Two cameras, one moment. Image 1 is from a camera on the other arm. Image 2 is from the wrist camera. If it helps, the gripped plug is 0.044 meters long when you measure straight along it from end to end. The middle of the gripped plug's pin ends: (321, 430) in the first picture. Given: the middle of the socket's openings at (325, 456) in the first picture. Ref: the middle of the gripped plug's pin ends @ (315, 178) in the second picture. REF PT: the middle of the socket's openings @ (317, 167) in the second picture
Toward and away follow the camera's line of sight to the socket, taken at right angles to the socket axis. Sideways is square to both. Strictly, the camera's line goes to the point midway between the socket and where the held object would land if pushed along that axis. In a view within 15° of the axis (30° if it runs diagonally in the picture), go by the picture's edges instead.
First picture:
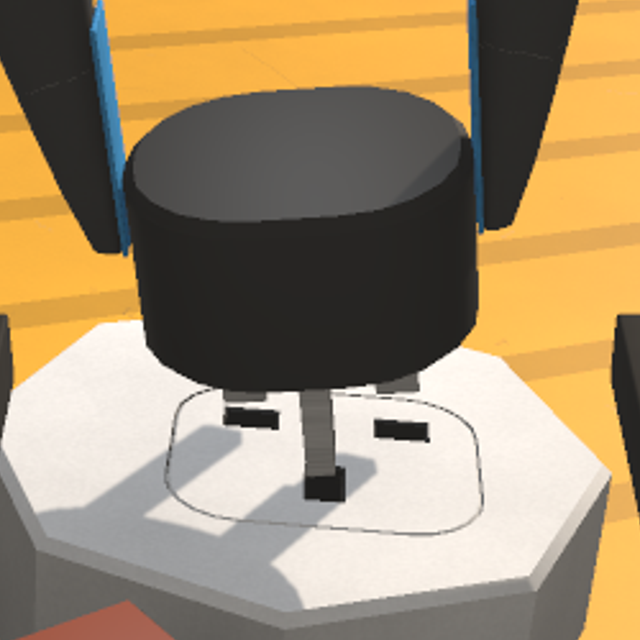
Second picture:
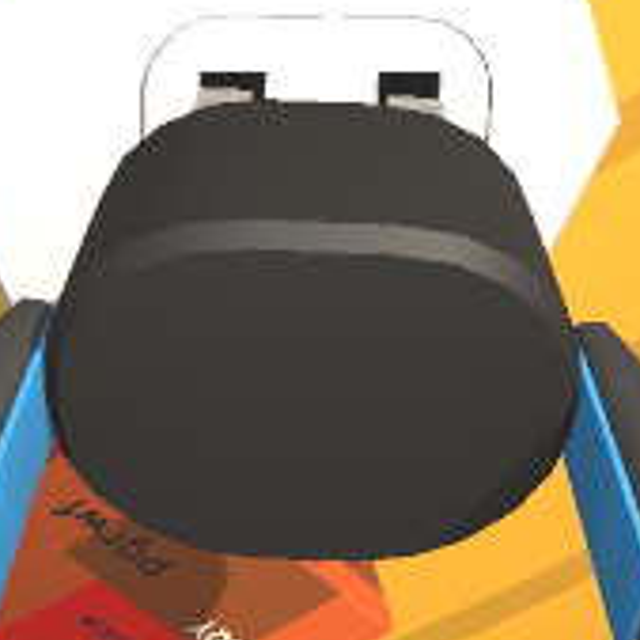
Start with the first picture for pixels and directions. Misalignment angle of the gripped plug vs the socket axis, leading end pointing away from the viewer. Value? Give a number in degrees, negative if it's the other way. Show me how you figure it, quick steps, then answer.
If it were straight, the gripped plug would be seen about 61° from end-on
It's seen about 55° from end-on
Its tail end leans 61 - 55 = 6° toward the viewer, so its leading end points away from the viewer
Final answer: 6

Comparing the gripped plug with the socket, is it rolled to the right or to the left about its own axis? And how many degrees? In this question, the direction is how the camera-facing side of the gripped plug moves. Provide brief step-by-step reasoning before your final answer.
Across its leading end, its midline runs from (221, 435) to (421, 424)
Matched to the socket, that would run from (222, 435) to (421, 424)
So it's rolled about 1° to the right
Final answer: 1 degree right

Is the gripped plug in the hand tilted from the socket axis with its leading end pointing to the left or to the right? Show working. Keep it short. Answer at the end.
Leading end at (321, 430)
30 mm back along its center line: (305, 245)
If it were straight, that would be at (341, 235)
The difference has a component of 34.5 px to the left
At about 7.49 px/mm, that's 34.5 / 7.49 = 4.6 mm
Its tail end leans asin(4.6 / 30) = 9° that way, so its leading end points to the right
Final answer: right
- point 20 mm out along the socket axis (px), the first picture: (338, 330)
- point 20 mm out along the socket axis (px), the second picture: (347, 236)
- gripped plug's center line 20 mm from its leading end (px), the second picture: (314, 269)
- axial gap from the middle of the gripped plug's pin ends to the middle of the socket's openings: 4.1 mm
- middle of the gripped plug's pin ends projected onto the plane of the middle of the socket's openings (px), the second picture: (310, 165)
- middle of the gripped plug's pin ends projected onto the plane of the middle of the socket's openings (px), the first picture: (319, 455)
